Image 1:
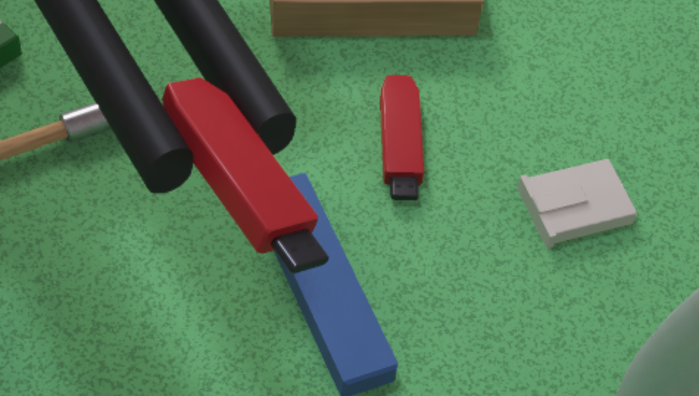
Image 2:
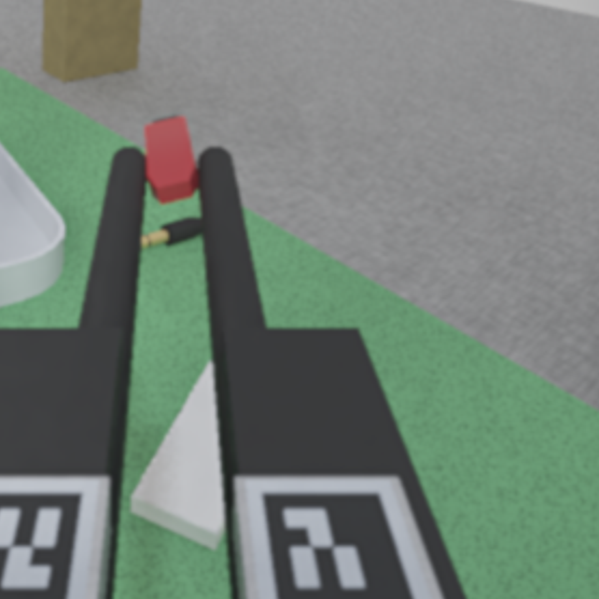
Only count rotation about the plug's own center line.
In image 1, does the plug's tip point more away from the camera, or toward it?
Toward
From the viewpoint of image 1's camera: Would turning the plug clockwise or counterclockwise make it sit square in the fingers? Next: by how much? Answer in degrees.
Counterclockwise, 14°
